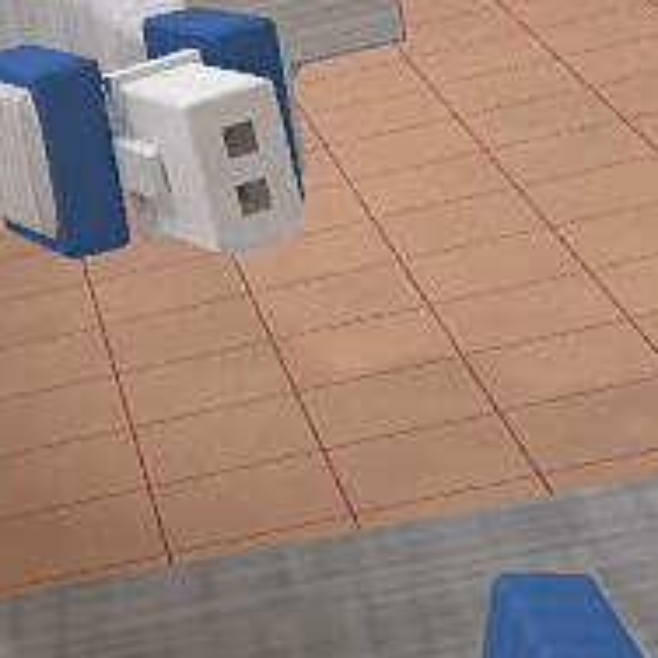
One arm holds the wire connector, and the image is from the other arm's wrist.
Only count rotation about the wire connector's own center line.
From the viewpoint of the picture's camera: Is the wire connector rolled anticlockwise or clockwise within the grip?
Anticlockwise
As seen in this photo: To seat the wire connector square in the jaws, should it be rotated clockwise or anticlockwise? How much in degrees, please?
4 degrees clockwise
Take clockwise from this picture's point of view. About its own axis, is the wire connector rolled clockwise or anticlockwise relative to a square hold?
Anticlockwise
